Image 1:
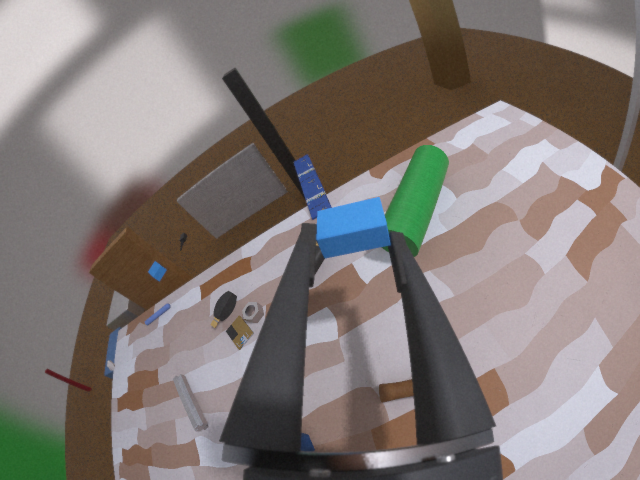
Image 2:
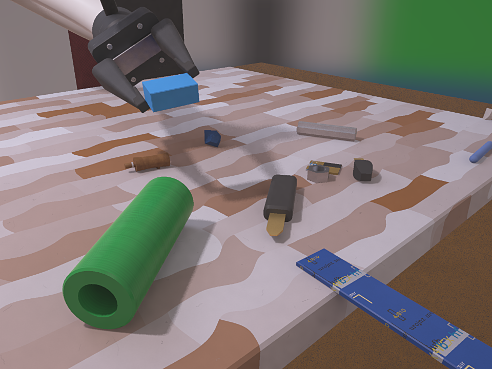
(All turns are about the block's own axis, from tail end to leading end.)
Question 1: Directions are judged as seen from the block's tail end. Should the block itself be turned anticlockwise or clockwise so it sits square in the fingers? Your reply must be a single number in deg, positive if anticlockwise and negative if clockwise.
-24
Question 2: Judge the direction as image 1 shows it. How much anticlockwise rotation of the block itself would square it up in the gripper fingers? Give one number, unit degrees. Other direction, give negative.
-24
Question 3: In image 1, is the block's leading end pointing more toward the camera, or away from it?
Away
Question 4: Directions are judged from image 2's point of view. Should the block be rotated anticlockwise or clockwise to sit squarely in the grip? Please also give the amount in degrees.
24 degrees anticlockwise
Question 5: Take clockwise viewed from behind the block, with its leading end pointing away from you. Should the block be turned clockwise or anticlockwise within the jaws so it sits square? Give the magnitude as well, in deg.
24 degrees clockwise
